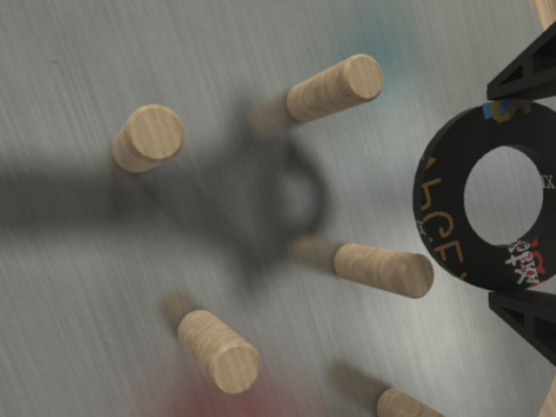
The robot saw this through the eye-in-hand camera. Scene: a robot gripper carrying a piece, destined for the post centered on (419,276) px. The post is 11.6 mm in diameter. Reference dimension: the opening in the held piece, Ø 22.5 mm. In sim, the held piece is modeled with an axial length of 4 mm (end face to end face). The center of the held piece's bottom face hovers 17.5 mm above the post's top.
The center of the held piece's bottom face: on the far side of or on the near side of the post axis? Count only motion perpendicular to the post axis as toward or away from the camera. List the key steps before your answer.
Leading end at (498, 195), post at (419, 276)
Gap along the axis ≈ 17.5 mm
Pushed straight on, it lands at (442, 196)
Its miss has a component of 16.6 px to the far side
Scale that way ≈ 3.01 px/mm
Offset = 16.6 / 3.01 = 5.5 mm
Final answer: far side
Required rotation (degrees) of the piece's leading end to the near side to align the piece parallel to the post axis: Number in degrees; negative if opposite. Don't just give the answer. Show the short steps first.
If it were straight, the piece would be seen about 50° from end-on
It's seen about 35° from end-on
Its back end leans 50 - 35 = 15° to the near side, so its leading end points to the far side
Final answer: 15
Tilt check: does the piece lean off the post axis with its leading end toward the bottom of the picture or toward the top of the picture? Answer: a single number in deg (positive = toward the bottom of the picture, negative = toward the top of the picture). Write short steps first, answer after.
Leading end at (498, 195)
10 mm back along its center line: (529, 198)
If it were straight, that would be at (539, 195)
The difference has a component of 4.3 px toward the bottom of the picture
At about 4.84 px/mm, that's 4.3 / 4.84 = 0.9 mm
Its back end leans asin(0.9 / 10) = 5° that way, so its leading end points toward the top of the picture
Final answer: -5
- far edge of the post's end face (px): (433, 277)
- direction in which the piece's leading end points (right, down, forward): [-0.16, -0.07, 0.98]
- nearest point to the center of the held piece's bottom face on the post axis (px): (473, 288)
